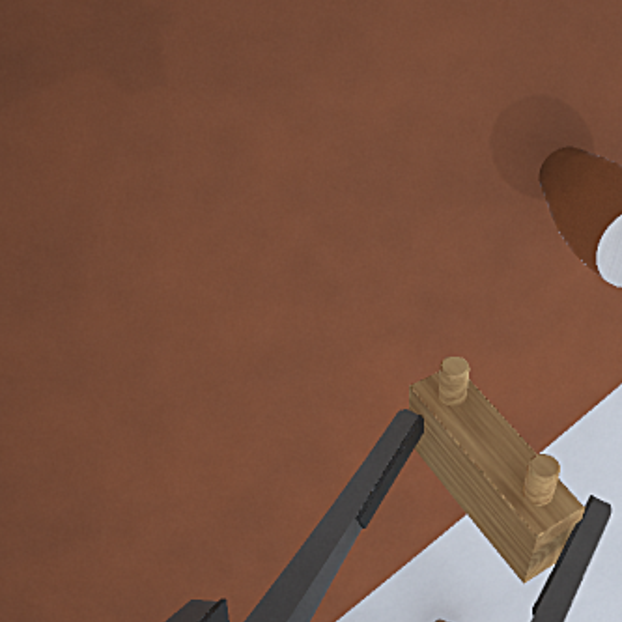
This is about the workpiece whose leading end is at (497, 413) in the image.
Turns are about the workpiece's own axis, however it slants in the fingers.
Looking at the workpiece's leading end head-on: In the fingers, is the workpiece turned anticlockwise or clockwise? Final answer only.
clockwise

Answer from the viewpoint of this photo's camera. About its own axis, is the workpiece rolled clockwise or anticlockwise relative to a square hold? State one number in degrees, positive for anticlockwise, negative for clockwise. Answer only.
-26

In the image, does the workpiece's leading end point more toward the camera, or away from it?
toward

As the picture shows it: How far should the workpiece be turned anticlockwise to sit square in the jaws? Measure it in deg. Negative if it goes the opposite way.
26
